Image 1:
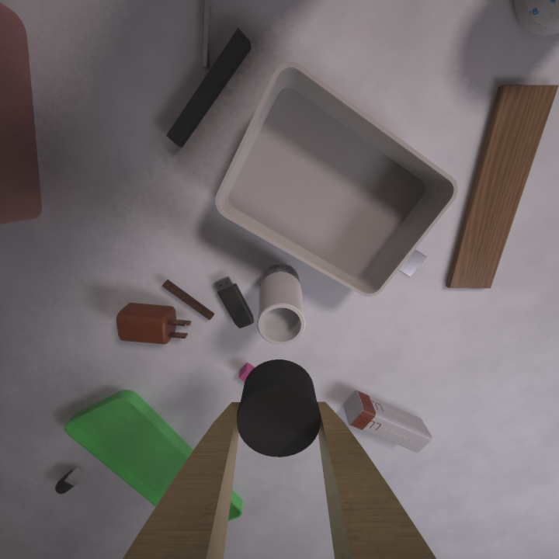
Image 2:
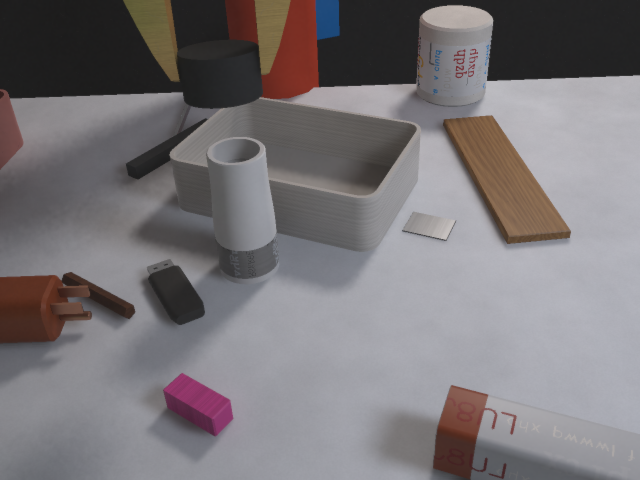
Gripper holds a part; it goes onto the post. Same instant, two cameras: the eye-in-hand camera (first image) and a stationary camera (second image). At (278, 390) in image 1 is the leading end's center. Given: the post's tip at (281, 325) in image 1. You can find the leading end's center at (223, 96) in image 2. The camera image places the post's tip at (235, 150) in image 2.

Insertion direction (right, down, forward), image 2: [0.04, 0.80, 0.60]
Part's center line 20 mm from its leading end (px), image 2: (218, 52)
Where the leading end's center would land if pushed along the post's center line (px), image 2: (232, 166)
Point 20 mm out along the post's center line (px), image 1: (281, 344)
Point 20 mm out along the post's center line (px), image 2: (231, 114)

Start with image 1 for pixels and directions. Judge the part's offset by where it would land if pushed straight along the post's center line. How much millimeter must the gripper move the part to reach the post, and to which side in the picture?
2.0 mm to the right

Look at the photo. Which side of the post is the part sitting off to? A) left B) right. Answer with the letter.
A

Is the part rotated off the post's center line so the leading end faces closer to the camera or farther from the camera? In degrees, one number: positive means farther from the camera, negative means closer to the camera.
8

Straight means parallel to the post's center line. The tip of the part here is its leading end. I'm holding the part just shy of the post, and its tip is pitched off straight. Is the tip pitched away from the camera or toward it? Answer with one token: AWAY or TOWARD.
AWAY

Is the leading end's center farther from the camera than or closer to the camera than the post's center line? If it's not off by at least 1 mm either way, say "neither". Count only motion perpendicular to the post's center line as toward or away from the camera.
Farther
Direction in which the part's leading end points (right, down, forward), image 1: [0.00, -0.23, 0.97]
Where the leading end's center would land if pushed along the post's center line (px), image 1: (278, 346)

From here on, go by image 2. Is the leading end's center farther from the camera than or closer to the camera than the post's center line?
Closer
